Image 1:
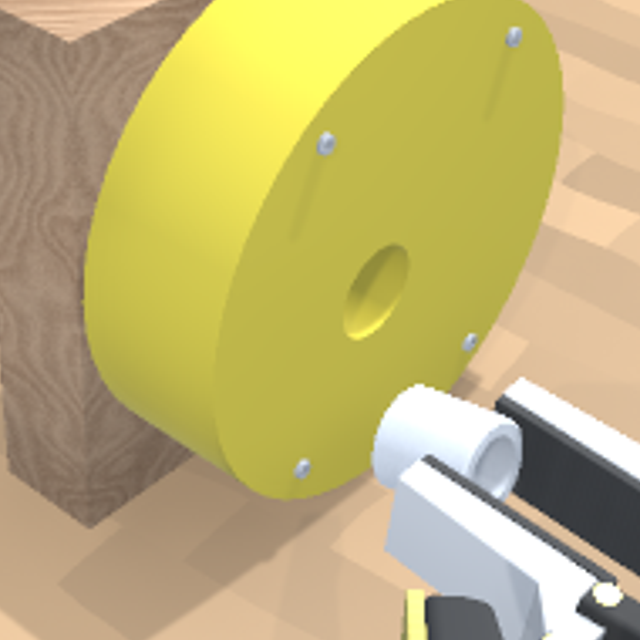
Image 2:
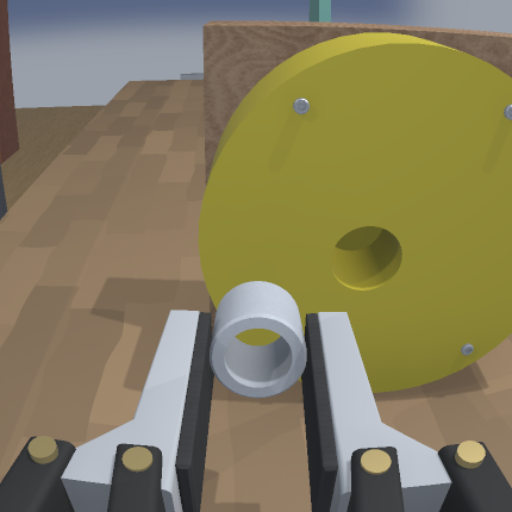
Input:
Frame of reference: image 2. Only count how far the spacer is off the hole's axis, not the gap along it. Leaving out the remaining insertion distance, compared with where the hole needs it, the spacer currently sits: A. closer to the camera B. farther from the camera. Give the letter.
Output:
A
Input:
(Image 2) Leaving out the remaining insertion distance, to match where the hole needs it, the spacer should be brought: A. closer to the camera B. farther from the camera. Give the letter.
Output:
B
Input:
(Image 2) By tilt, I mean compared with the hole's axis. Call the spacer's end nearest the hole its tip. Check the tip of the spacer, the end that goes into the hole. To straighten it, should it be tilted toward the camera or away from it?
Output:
Toward the camera
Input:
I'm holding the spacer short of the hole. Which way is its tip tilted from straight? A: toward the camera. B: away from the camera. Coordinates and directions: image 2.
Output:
B
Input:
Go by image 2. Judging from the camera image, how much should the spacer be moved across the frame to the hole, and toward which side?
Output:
31 mm toward the right
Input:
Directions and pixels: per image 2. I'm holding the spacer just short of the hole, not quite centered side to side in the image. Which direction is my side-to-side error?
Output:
Leftward.
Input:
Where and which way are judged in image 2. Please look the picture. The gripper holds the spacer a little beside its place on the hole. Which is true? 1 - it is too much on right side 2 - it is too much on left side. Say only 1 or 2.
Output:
2
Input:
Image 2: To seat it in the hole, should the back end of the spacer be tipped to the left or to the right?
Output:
left
